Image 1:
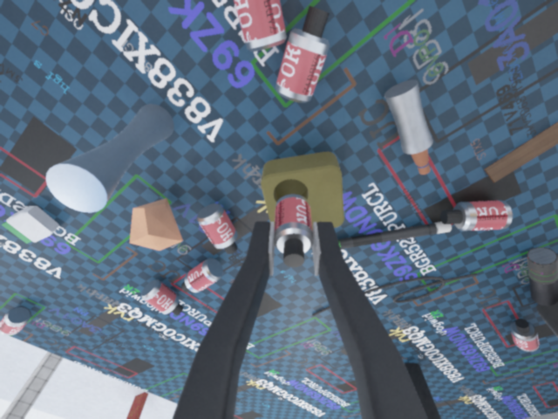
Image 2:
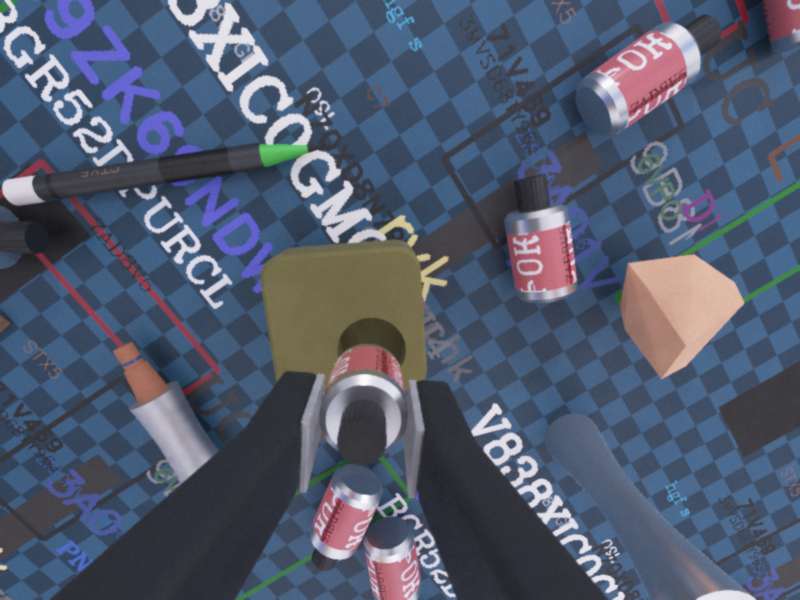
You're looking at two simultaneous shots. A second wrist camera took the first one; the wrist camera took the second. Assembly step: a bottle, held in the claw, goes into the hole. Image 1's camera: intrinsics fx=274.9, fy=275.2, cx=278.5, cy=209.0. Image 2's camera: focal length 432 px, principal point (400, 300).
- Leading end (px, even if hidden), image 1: (292, 206)
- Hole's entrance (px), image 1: (290, 194)
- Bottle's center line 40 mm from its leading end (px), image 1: (293, 250)
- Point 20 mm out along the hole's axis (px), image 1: (291, 210)
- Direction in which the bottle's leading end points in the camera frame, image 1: [0.02, -0.66, 0.75]
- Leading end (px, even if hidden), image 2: (367, 375)
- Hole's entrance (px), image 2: (371, 350)
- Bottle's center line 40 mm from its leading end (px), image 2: (363, 428)
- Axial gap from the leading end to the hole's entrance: 18.3 mm
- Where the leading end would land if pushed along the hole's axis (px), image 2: (368, 355)
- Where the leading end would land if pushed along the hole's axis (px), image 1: (292, 191)
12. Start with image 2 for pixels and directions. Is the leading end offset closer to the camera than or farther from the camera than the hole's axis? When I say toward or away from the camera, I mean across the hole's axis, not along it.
Farther
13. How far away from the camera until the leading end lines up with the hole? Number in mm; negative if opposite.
-2.3
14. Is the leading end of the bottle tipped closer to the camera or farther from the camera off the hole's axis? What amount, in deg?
Farther, 5.2°
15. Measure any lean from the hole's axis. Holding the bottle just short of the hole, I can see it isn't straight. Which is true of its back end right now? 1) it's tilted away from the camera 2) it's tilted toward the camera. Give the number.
2
